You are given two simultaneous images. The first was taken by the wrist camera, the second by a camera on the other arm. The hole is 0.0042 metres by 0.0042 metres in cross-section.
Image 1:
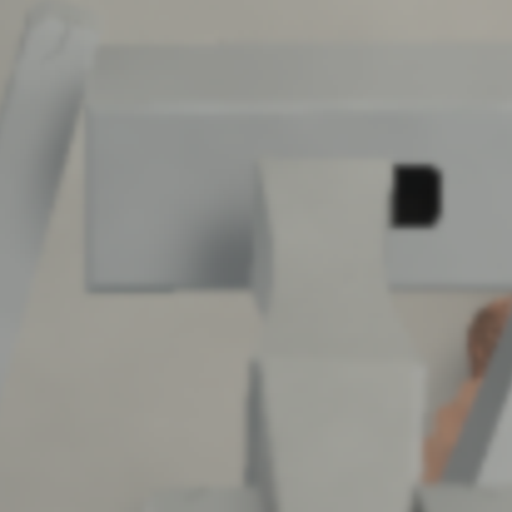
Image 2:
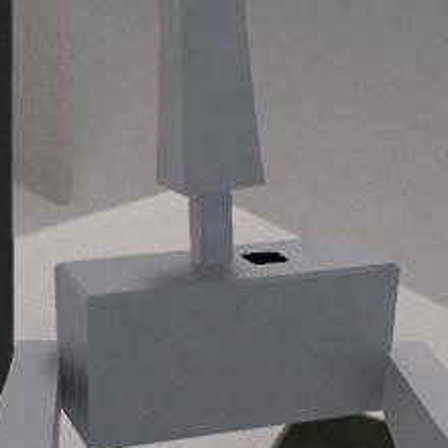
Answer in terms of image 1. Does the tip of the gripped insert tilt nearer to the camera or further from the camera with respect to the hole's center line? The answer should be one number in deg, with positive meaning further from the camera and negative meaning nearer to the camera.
4
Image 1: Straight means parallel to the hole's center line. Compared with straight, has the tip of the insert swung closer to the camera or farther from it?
farther
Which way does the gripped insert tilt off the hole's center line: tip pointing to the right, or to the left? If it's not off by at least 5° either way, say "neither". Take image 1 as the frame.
neither
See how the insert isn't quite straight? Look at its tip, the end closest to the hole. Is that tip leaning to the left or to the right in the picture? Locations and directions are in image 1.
Right
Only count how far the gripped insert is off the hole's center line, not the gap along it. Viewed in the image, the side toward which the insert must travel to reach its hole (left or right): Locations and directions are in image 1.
Right
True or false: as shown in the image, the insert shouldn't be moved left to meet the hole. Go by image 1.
True
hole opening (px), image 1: (409, 197)
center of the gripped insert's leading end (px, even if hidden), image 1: (319, 199)
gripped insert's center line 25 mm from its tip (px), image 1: (325, 303)
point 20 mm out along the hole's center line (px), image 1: (441, 298)
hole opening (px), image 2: (264, 257)
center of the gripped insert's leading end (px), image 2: (212, 260)
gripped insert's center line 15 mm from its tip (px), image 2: (205, 104)
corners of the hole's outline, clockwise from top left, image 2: (238, 254), (275, 250), (292, 261), (254, 265)
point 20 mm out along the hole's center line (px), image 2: (275, 48)
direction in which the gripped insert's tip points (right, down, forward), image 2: [0.08, 0.90, 0.43]
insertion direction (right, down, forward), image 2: [0.01, 0.88, 0.47]
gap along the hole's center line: 0.3 mm
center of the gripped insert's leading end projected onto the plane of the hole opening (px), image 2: (212, 263)
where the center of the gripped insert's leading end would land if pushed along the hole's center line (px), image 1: (319, 197)
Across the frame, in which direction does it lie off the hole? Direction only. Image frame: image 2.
left
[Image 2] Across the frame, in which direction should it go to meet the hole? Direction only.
right
